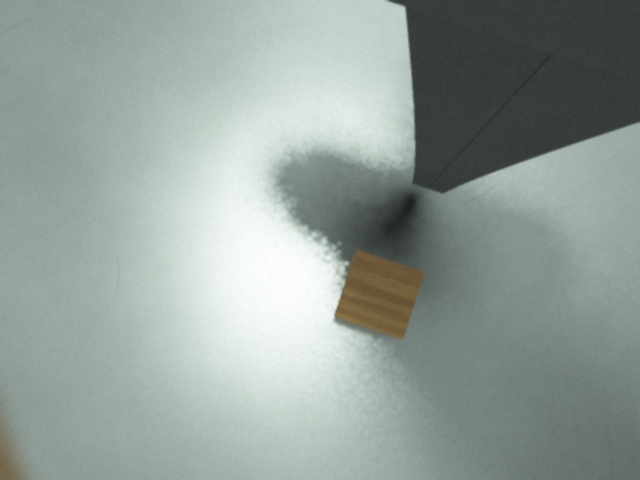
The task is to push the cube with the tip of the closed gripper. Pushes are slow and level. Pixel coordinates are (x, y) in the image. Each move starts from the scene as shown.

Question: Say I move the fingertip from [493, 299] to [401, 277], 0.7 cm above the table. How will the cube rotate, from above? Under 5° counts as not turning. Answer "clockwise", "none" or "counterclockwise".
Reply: counterclockwise

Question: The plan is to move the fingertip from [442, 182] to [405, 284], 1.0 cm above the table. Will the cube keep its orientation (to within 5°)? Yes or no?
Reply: No

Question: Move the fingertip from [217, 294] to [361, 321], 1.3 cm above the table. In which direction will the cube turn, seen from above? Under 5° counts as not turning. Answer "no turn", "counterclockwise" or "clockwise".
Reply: counterclockwise
